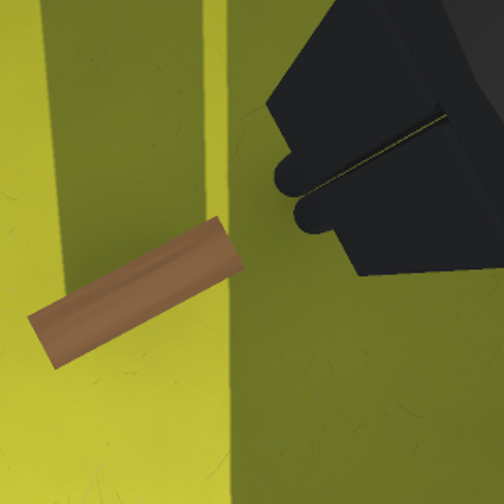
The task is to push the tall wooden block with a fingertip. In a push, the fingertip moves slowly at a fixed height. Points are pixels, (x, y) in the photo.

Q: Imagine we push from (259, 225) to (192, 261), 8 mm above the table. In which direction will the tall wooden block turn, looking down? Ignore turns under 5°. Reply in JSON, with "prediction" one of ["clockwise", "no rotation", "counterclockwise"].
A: {"prediction": "no rotation"}
